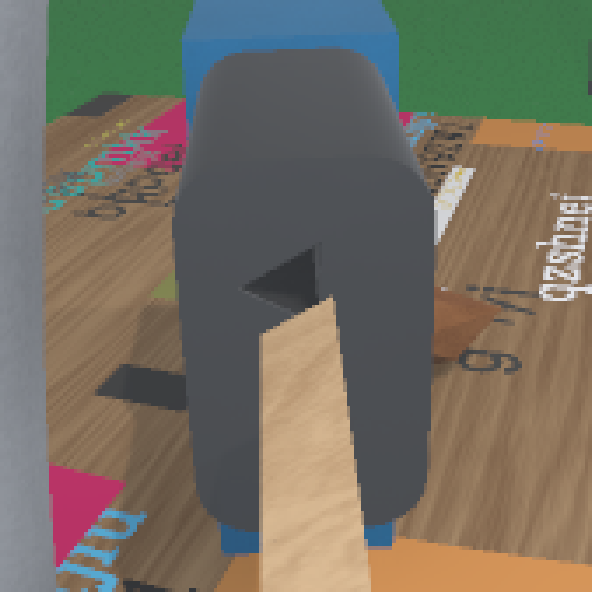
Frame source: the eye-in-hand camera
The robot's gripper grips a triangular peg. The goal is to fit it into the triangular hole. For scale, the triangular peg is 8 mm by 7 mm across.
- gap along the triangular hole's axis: 0.0119 m
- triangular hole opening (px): x=293, y=286

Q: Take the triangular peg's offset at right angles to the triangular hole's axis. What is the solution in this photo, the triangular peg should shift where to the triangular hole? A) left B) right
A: A

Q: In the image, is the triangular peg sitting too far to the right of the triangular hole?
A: Yes

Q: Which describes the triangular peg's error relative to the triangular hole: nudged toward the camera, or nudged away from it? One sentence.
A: It's nudged toward the camera.
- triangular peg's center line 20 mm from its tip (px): x=318, y=454
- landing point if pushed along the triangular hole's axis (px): x=304, y=279
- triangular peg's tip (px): x=308, y=333
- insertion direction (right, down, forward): [-0.01, -0.32, 0.95]
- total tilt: 0 degrees
